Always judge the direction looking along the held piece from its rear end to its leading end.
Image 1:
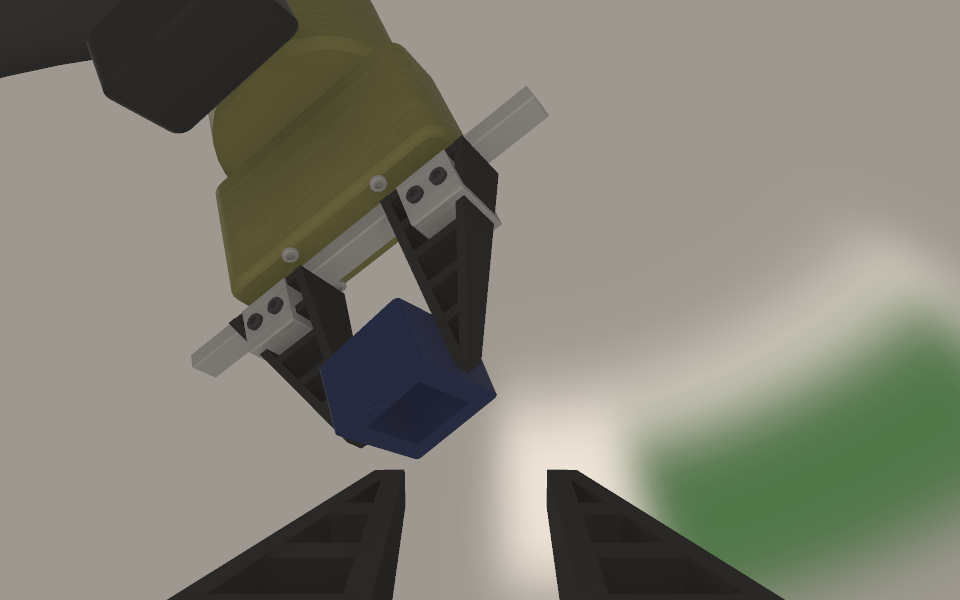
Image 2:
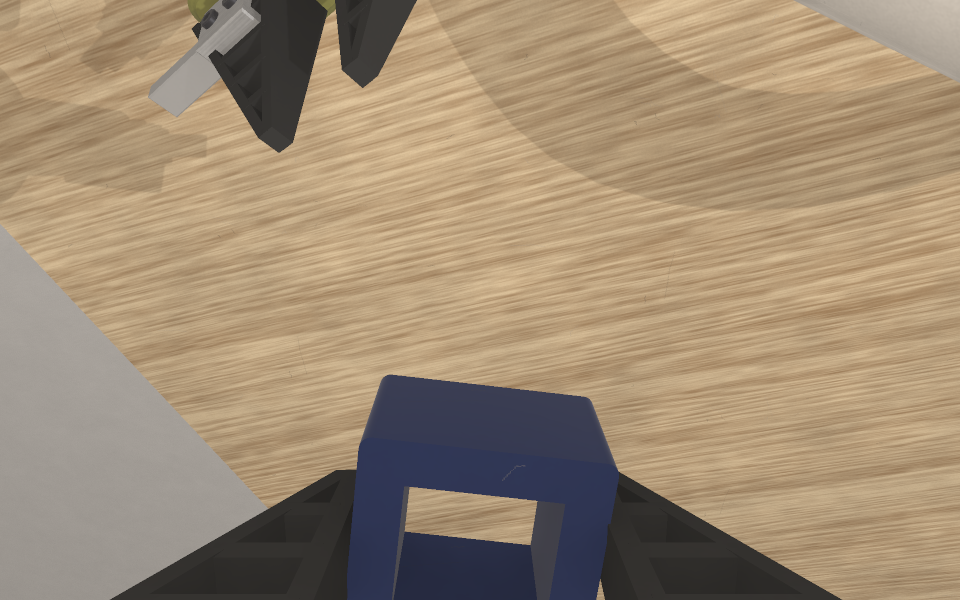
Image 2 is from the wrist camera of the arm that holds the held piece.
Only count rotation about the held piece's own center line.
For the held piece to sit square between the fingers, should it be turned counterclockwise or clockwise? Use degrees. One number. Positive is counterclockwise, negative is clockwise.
7
